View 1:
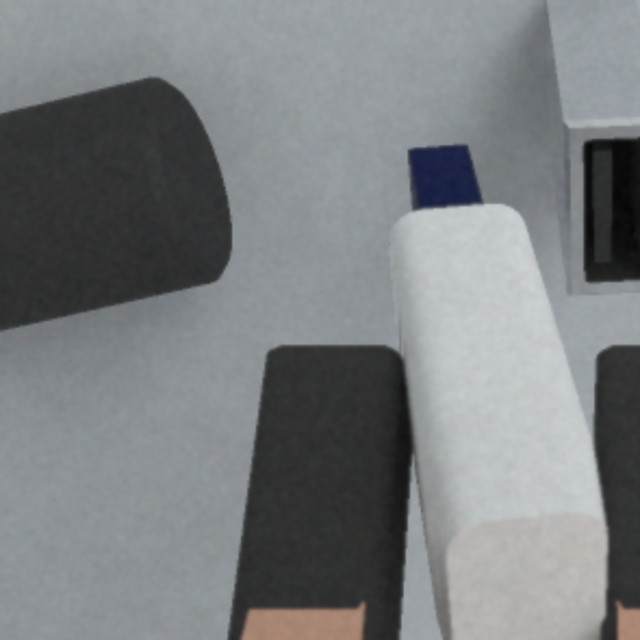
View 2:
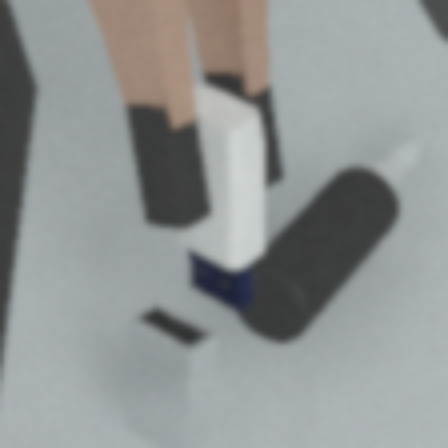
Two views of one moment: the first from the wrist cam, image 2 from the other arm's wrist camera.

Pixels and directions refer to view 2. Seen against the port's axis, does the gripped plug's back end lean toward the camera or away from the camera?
toward
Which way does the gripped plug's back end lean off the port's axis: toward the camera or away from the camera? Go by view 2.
toward
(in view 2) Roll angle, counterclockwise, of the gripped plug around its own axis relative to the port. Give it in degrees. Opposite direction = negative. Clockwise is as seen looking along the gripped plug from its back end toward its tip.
-1
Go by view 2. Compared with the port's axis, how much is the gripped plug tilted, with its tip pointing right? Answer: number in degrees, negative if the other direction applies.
4
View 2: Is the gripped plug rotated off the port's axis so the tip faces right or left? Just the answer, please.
right
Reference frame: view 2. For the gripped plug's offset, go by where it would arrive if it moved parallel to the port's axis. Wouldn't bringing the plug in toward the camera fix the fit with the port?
Yes
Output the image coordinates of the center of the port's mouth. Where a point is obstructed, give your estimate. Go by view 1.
x=615, y=212
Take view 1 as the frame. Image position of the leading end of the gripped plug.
x=442, y=217
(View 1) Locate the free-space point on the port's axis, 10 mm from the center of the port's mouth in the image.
x=628, y=283
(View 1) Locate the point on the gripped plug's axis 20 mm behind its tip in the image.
x=475, y=370
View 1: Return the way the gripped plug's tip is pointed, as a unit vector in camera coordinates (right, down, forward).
[-0.17, -0.65, 0.74]
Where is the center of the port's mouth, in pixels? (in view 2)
x=172, y=326
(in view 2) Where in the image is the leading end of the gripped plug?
x=221, y=294
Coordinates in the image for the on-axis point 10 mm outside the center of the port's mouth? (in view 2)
x=174, y=281
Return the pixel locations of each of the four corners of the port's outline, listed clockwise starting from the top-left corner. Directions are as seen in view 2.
x=137, y=318, x=155, y=306, x=207, y=334, x=189, y=346
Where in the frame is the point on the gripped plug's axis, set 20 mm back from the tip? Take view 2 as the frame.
x=219, y=210
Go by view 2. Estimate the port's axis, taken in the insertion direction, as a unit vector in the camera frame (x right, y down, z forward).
[-0.11, 0.85, 0.52]
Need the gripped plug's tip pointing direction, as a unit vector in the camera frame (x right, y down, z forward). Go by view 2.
[-0.04, 0.80, 0.59]
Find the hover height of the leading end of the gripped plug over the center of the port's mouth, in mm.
0.4
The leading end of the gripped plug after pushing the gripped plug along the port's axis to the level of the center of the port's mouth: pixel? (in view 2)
x=221, y=296
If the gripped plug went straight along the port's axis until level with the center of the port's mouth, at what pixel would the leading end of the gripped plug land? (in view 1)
x=442, y=214
